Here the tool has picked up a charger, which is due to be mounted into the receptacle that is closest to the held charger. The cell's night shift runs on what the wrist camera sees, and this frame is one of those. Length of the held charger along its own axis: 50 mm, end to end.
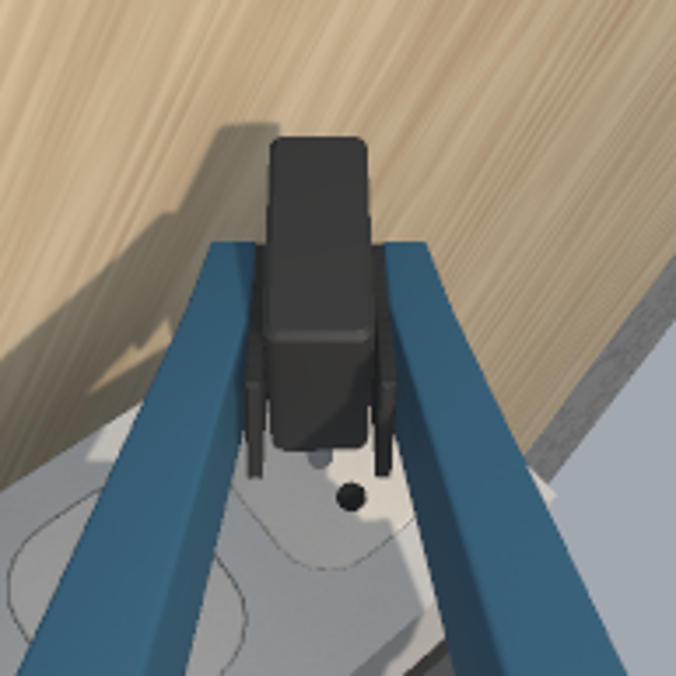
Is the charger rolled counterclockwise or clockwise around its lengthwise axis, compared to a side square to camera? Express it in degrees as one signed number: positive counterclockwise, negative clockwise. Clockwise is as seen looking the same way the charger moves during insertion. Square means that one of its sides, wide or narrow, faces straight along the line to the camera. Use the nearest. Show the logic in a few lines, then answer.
Across its leading end, its midline runs from (308, 408) to (332, 408)
Square to the camera, that would run from (308, 408) to (332, 408)
So it's rolled about 0°
=> 0
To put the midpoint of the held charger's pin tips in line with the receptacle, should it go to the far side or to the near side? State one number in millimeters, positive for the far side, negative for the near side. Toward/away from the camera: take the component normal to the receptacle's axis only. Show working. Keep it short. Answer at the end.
Leading end at (320, 408), receptacle at (318, 457)
Gap along the axis ≈ 12.3 mm
Pushed straight in, it lands at (318, 441)
Its miss has a component of 16.1 px to the far side
Scale that way ≈ 5.05 px/mm
Offset = 16.1 / 5.05 = 3.2 mm
=> -3.2
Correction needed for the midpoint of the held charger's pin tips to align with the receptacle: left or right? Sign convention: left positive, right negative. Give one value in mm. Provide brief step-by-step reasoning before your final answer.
Leading end at (320, 408), receptacle at (318, 457)
Gap along the axis ≈ 12.3 mm
Pushed straight in, it lands at (318, 441)
Its miss has a component of 1.0 px left
Scale that way ≈ 5.46 px/mm
Offset = 1.0 / 5.46 = 0.2 mm
=> -0.2
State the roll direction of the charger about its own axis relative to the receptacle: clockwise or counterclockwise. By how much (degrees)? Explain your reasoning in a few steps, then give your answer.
Across its leading end, its midline runs from (308, 408) to (332, 408)
Matched to the receptacle, that would run from (310, 415) to (329, 401)
So it's rolled about 38° clockwise
=> Clockwise, 38°
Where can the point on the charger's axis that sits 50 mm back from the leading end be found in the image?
(318, 226)
